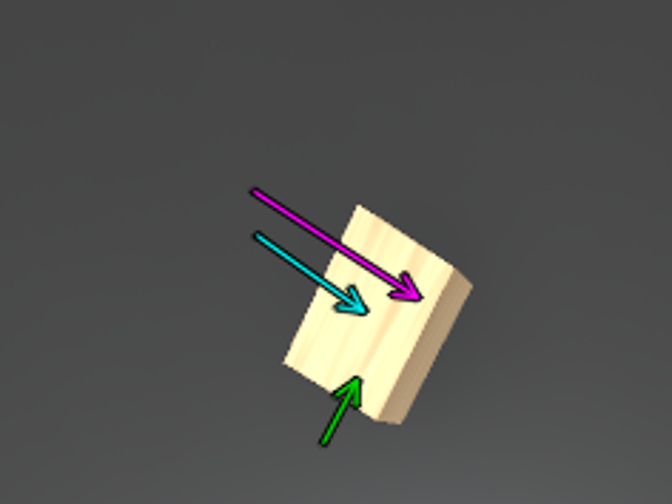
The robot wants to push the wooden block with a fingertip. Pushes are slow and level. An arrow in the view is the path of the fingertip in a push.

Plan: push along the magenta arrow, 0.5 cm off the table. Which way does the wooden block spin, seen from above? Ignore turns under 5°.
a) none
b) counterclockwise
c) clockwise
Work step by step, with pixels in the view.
The push goes from (254, 191) to (417, 297).
In the view, it goes mostly right.
The center of mass is at (381, 322). Projected to the push's height, it's at (388, 326).
The push's line passes above the center of mass.
Pushing right, above the center of mass, turns it clockwise.
Answer: c
